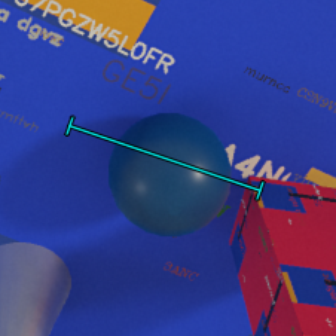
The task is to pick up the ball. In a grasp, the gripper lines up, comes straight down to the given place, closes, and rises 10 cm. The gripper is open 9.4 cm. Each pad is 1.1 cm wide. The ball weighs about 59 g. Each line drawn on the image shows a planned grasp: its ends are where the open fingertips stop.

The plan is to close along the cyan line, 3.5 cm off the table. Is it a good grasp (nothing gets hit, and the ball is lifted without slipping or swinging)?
Yes.
